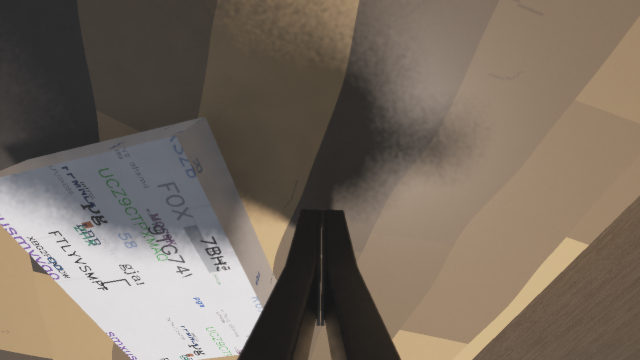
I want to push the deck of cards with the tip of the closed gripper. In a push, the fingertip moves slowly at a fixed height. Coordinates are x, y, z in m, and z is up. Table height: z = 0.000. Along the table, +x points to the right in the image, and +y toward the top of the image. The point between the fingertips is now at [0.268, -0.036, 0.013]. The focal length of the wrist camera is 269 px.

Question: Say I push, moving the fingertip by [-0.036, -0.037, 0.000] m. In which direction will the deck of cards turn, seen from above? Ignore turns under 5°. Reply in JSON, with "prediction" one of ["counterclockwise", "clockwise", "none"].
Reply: {"prediction": "clockwise"}
